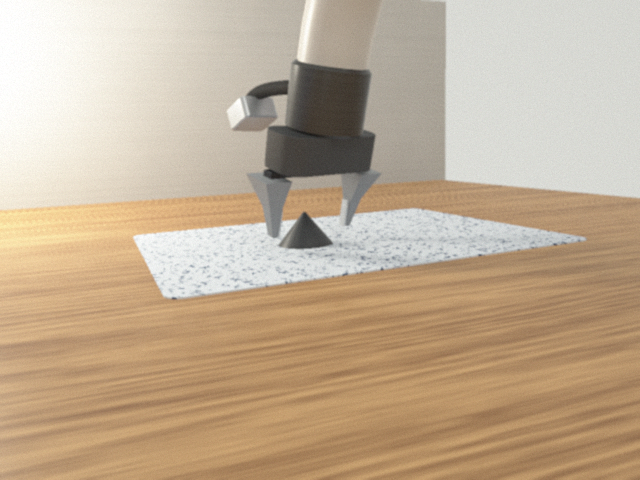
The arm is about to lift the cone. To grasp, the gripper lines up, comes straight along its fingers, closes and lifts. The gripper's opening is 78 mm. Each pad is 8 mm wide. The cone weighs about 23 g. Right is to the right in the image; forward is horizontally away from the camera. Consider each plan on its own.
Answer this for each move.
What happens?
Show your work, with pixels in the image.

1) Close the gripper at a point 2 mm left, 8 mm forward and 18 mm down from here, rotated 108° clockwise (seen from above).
Open fingertips: (297, 240) and (323, 253)
Their height above the table: -3 mm
Way in: a finger hits the table at (319, 250).
Answer: A finger hits the table on the way in.

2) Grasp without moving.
Open fingertips: (277, 236) and (341, 225)
Their height above the table: 14 mm
Way in: clear.
The fingers overlap it by 9 mm from their tips.
They meet a corner or a slope.
That's too steep for friction to hold.
Answer: It slips out of the fingers as they lift.
